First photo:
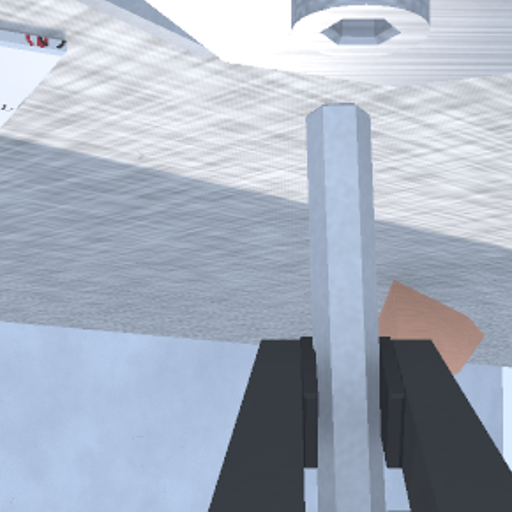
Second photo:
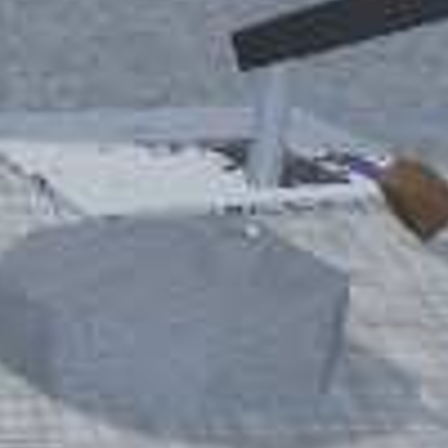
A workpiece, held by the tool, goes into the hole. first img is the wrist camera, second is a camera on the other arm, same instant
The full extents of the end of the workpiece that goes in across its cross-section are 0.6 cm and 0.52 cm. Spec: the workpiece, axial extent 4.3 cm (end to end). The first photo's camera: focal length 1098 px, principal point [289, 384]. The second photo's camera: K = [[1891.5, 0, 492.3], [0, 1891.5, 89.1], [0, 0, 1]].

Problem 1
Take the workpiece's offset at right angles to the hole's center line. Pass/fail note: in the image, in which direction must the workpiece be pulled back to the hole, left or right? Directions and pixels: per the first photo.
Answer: Right
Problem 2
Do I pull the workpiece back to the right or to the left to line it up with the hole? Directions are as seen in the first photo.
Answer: right
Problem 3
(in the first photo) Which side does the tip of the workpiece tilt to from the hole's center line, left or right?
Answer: left
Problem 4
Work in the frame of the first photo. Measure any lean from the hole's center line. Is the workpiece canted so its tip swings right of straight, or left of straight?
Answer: Left
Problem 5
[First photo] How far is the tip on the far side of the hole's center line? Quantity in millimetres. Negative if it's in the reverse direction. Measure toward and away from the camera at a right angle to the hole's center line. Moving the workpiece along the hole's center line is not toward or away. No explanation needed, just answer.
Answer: -2.6
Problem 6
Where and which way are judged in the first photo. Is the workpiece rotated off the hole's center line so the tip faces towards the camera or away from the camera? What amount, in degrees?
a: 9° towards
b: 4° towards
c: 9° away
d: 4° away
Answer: d
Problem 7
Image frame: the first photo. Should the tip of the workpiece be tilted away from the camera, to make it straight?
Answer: No
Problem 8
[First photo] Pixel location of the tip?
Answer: [337, 112]
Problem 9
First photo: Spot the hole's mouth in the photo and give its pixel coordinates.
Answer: [360, 32]
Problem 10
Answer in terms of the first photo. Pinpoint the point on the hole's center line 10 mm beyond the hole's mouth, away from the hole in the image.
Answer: [360, 136]
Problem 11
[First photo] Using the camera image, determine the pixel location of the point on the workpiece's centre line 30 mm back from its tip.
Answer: [349, 436]
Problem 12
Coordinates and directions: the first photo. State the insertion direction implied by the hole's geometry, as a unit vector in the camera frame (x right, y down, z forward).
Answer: [0.00, -1.00, 0.06]
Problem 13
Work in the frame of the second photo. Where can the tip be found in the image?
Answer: [261, 184]
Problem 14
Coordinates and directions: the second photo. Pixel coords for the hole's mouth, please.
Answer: [237, 230]
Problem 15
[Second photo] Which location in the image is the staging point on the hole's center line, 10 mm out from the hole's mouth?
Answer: [243, 174]
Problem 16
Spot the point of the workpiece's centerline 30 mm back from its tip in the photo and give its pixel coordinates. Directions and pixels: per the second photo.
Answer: [287, 17]
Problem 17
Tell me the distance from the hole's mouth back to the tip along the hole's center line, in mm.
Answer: 8.4 mm
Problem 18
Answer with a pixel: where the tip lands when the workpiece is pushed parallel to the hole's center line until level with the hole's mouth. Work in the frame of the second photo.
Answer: [256, 231]
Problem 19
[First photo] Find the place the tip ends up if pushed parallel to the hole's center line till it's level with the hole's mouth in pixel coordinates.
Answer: [337, 22]
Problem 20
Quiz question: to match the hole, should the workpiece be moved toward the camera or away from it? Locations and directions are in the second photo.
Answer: Toward it
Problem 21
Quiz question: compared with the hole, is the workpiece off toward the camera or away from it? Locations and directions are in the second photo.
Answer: Away from it
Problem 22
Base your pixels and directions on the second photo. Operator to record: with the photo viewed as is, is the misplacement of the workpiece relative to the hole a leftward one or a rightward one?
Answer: Rightward
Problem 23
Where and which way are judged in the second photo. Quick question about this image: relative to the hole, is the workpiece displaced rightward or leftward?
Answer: It's displaced rightward.
